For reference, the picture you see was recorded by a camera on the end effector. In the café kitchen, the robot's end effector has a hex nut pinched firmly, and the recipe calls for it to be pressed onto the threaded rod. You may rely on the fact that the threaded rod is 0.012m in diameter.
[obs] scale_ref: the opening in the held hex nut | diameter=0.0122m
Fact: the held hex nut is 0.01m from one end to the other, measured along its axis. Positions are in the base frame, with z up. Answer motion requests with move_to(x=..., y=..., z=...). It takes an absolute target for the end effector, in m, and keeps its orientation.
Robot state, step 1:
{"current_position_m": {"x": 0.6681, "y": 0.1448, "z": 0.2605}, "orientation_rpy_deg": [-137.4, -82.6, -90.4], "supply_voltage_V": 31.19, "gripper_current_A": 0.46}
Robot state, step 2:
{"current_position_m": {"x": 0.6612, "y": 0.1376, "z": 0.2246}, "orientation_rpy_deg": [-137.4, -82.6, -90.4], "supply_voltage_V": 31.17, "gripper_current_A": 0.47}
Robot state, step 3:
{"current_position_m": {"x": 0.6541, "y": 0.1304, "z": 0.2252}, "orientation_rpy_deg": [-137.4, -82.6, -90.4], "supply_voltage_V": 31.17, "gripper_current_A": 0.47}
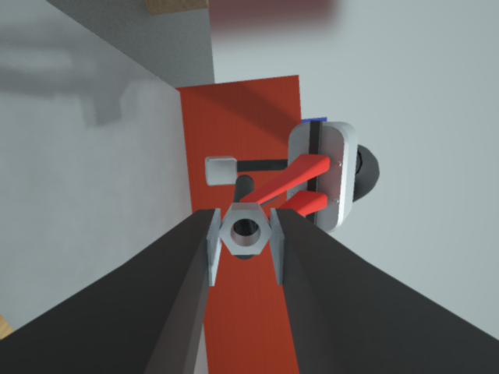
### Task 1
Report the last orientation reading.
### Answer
[-137.4, -82.6, -90.4]
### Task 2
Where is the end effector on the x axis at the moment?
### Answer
0.6541
